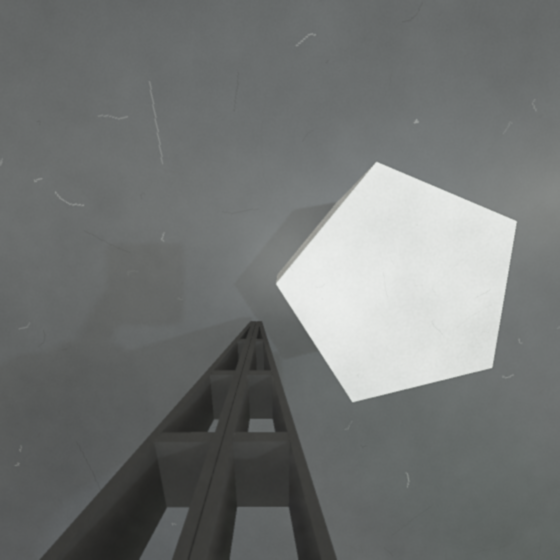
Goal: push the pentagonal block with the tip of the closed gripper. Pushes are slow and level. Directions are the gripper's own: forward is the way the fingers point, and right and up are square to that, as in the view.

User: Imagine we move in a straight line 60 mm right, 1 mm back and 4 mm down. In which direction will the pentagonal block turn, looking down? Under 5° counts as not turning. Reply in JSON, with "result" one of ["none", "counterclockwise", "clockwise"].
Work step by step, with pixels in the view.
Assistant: The push goes from (256, 332) to (371, 340).
In the view, it goes mostly right.
The center of mass is at (372, 283). Projected to the push's height, it's at (363, 281).
The push's line passes below the center of mass.
Pushing right, below the center of mass, turns it counterclockwise.
Answer: {"result": "counterclockwise"}

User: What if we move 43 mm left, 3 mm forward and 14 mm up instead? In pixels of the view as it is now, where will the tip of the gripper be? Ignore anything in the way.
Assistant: (173, 305)
